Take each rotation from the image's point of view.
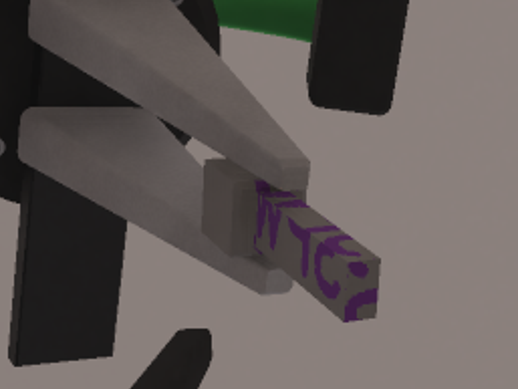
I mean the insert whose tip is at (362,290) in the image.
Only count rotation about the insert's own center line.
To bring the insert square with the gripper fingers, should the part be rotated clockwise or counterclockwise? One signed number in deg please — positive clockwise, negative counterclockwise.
4
